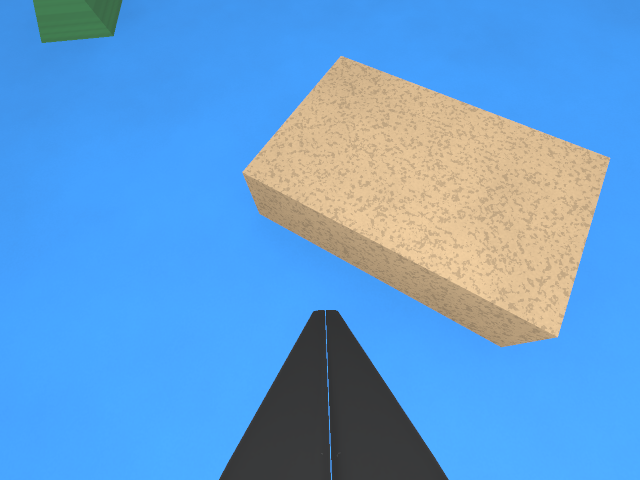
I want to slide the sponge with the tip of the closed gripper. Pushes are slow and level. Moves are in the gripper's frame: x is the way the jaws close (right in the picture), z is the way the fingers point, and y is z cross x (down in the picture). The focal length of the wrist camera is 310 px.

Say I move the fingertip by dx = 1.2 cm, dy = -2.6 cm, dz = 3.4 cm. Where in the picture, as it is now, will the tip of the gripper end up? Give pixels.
(354, 195)

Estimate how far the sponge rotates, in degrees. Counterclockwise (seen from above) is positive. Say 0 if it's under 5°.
-13
